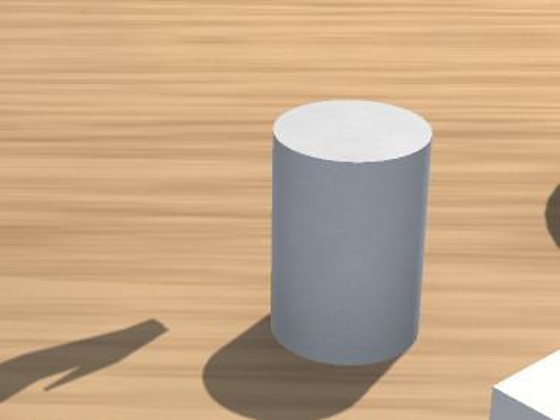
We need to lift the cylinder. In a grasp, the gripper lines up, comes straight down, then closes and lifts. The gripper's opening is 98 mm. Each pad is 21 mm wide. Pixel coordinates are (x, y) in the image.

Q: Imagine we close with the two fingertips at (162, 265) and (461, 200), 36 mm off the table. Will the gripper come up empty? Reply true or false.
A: false
